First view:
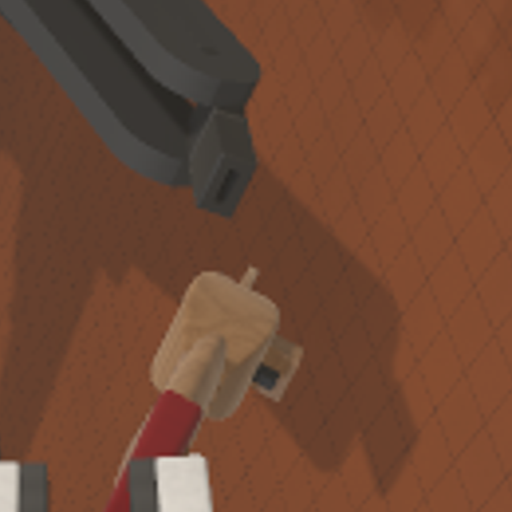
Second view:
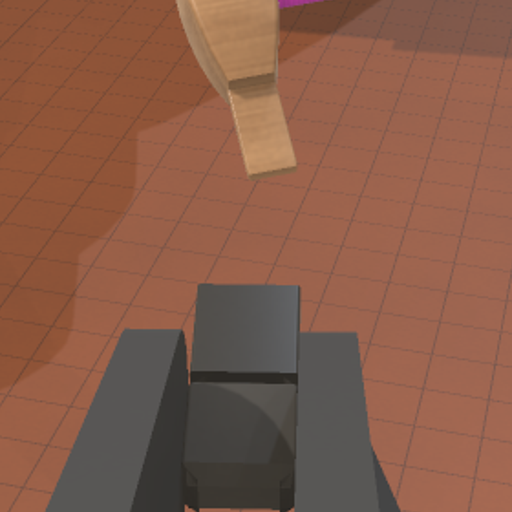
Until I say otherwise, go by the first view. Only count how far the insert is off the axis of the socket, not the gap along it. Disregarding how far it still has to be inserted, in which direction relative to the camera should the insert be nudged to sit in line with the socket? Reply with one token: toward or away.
toward
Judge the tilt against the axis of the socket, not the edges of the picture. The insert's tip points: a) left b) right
b
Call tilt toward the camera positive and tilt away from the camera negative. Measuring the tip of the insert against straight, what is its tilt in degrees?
-23°
